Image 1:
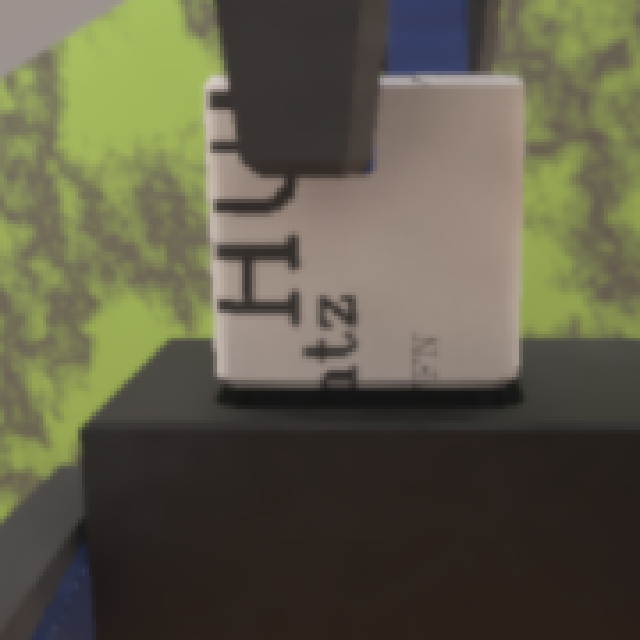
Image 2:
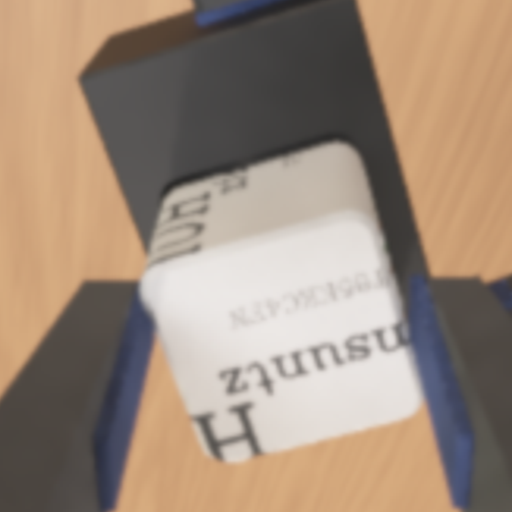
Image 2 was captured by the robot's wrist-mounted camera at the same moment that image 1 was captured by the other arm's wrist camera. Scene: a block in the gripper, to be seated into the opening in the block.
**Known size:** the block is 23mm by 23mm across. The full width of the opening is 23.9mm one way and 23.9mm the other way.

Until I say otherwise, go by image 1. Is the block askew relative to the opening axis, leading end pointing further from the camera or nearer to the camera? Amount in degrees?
0°

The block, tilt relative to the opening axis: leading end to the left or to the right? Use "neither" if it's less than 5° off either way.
neither

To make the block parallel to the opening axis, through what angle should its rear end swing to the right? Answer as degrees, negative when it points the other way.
0

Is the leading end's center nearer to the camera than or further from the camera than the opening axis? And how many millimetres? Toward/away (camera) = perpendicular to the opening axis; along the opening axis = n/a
0.1 mm nearer

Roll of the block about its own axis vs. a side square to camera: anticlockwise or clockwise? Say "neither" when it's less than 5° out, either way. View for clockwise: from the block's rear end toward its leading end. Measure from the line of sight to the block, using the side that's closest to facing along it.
neither

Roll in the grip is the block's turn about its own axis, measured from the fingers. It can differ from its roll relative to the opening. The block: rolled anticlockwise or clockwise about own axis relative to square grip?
anticlockwise
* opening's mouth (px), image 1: [373, 372]
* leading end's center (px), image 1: [370, 357]
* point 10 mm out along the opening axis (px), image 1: [372, 254]
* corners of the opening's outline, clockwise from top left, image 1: [249, 344], [503, 344], [529, 409], [207, 409]
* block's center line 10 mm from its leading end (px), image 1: [369, 237]
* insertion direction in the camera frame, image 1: [0.00, 0.96, 0.27]
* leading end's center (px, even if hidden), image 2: [284, 255]
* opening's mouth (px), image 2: [282, 249]
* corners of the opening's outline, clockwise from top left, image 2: [151, 185], [354, 125], [406, 310], [217, 362]
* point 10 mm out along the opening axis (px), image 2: [282, 285]
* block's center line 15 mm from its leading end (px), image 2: [285, 313]
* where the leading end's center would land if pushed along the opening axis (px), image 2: [283, 250]
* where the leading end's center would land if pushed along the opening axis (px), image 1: [371, 373]
